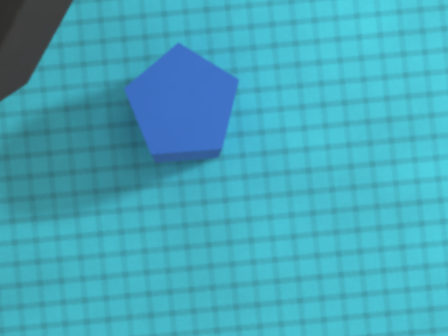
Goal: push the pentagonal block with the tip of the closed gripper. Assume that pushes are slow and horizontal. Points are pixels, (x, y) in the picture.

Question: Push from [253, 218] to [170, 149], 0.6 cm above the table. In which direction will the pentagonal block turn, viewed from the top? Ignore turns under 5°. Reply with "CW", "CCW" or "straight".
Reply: CW
